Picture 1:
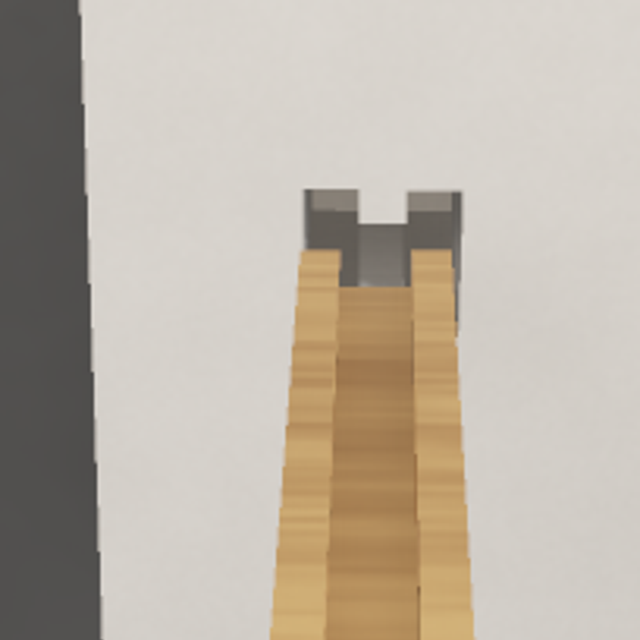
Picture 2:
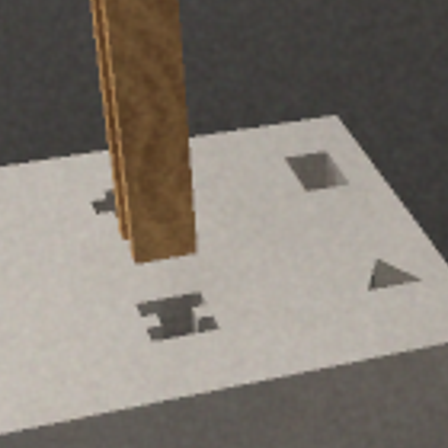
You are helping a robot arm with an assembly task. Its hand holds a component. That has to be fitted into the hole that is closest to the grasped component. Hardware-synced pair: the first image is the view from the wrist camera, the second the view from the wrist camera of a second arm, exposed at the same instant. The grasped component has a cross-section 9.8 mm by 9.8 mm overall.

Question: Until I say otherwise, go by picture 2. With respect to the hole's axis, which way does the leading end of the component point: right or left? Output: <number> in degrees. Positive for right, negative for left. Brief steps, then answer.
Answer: Leading end at (158, 242)
30 mm back along its center line: (138, 47)
If it were straight, that would be at (138, 47)
The difference has a component of 0.0 px left
At about 7.31 px/mm, that's 0.0 / 7.31 = 0.0 mm
Its back end leans asin(0.0 / 30) = 0° that way
Answer: 0
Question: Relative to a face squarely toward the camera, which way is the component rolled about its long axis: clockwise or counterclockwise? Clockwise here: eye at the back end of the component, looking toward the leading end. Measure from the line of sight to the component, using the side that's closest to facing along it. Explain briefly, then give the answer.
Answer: Across its leading end, its midline runs from (127, 248) to (188, 237)
Square to the camera, that would run from (126, 244) to (189, 240)
So it's rolled about 12° counterclockwise
Answer: Counterclockwise
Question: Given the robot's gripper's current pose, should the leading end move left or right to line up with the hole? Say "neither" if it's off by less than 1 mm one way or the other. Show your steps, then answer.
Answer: Leading end at (158, 242), hole at (177, 316)
Gap along the axis ≈ 14.1 mm
Pushed straight in, it lands at (165, 320)
Its miss has a component of 11.4 px left
Scale that way ≈ 6.17 px/mm
Offset = 11.4 / 6.17 = 1.8 mm
Answer: Right
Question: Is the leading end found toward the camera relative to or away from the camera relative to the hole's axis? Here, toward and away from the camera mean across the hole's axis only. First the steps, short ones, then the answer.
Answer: Picture 2: leading end at (158, 242), hole at (177, 316)
Picture 1: leading end at (375, 319), hole at (381, 263)
Let g be the gap along the axis, d the offset away from picture 2's camera, and s the offset to the right in picture 2
s ≈ -1.9 mm
In picture 2 it looks 11.2 mm out along the axis: 0.83 g + 0.56 d = 11.2
In picture 1 it looks -0.4 mm across the axis (right is positive): 0.98 d - 0.22 s = -0.4
Solving: g = 14.1 mm, d = -0.8 mm
Answer: Toward
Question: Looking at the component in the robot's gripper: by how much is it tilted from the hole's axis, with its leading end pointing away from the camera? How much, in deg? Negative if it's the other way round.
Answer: 0
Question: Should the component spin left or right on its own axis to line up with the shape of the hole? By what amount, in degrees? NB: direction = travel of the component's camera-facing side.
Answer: 0°
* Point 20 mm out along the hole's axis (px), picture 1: (381, 386)
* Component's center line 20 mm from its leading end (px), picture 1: (373, 460)
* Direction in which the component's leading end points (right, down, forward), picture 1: [0.04, -0.43, 0.90]
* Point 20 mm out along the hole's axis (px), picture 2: (166, 204)
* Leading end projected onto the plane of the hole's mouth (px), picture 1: (375, 237)
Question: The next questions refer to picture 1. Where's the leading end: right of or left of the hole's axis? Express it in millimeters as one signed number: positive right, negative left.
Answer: -0.4
